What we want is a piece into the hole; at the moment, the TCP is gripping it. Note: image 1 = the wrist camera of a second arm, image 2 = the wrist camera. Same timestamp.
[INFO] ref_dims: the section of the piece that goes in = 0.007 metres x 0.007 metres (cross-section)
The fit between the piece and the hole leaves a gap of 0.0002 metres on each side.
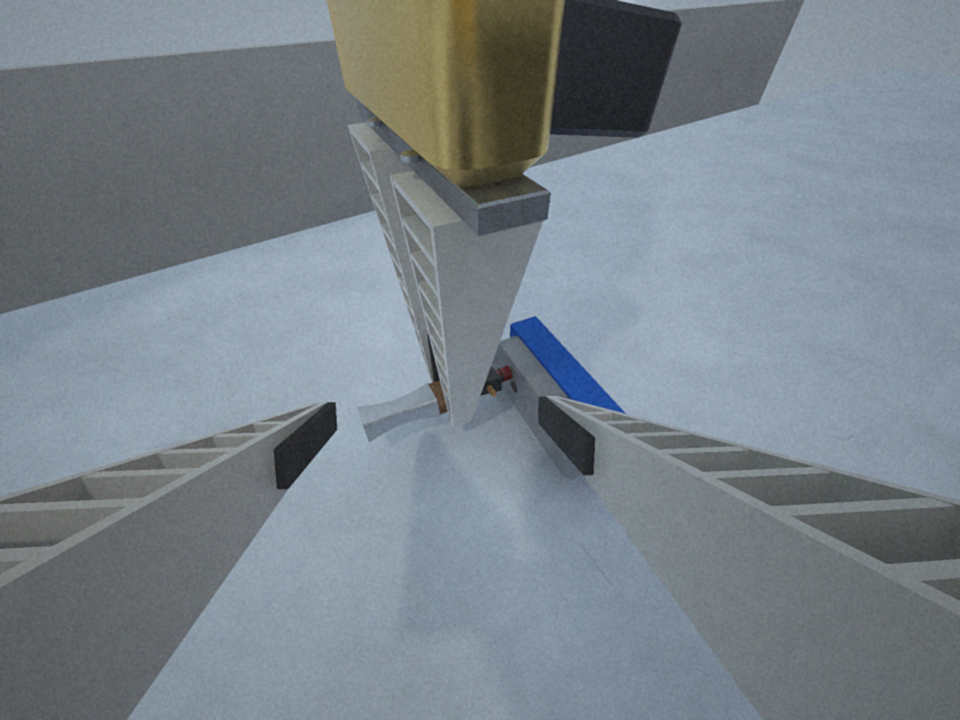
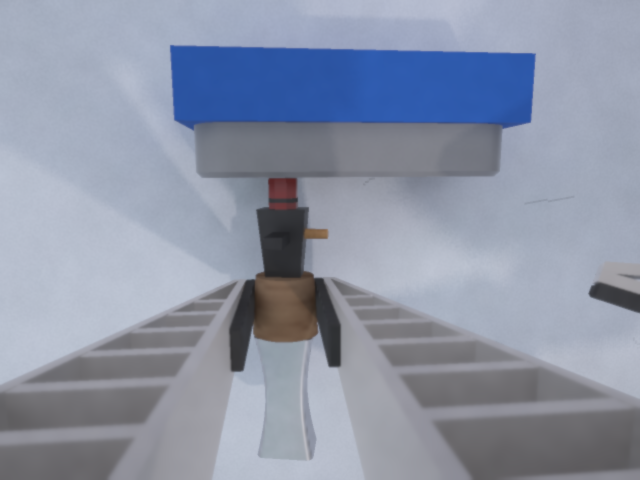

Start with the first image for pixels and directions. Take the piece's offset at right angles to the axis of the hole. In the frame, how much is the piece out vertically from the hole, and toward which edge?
7.1 mm, toward the top edge

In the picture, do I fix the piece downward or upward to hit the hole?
Fix it downward in the picture.

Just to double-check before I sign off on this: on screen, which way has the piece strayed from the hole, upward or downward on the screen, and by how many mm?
Upward, 7.1 mm

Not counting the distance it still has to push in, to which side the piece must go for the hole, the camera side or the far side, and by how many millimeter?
To the far side, 1.6 mm.
